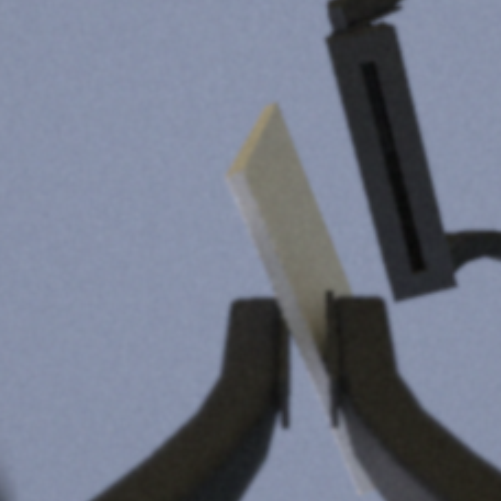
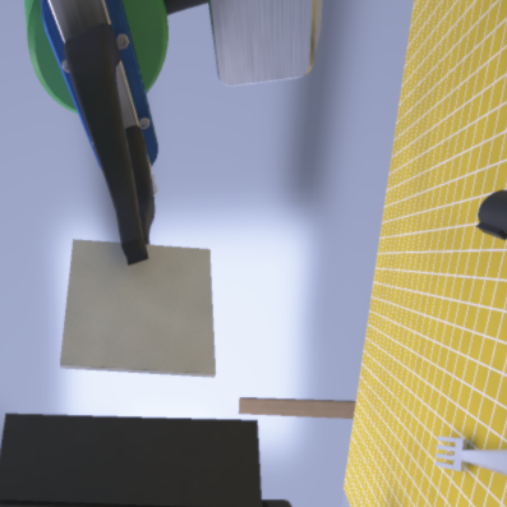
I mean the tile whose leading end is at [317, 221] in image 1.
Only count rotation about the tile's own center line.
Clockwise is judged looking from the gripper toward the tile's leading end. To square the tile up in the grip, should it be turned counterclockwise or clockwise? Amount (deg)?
20.1 degrees clockwise
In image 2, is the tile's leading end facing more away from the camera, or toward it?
Toward
